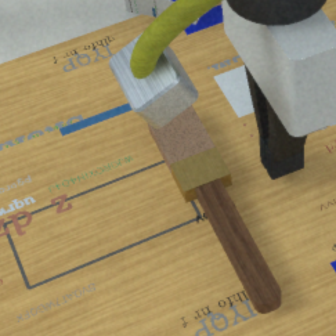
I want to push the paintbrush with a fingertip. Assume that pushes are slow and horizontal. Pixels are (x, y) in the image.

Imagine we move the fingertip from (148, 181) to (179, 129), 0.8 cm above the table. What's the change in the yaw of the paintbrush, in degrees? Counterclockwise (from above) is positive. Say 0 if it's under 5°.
-17
